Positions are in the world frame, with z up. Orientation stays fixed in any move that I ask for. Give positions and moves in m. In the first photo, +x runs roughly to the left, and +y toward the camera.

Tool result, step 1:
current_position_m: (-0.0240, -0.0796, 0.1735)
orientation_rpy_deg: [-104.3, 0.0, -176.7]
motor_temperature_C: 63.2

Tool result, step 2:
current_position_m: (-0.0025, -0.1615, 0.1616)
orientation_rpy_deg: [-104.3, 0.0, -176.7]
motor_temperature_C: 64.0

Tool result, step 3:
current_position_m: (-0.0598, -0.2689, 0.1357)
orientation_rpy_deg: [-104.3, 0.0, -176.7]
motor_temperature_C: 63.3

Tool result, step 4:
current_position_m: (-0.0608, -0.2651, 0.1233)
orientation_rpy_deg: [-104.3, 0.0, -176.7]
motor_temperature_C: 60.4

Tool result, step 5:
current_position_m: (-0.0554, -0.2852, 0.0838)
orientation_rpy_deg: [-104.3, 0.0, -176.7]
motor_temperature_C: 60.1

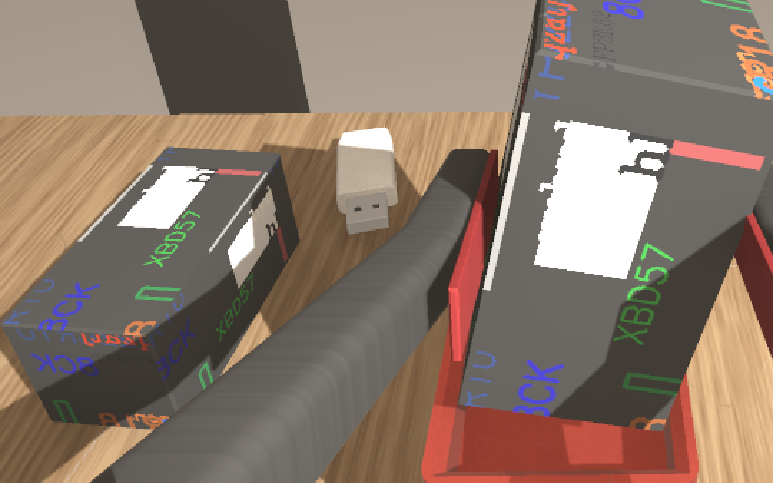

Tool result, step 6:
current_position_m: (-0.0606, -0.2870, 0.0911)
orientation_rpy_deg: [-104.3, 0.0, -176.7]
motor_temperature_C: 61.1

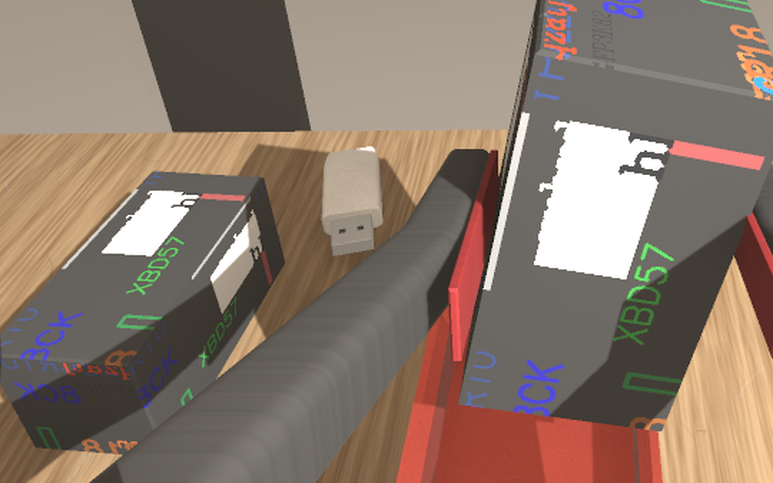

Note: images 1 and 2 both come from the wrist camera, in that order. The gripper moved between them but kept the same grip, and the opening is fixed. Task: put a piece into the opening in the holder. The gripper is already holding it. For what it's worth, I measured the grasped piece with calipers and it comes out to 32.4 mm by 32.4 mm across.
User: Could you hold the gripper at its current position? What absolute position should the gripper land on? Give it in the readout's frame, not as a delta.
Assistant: (-0.0606, -0.2870, 0.0911)
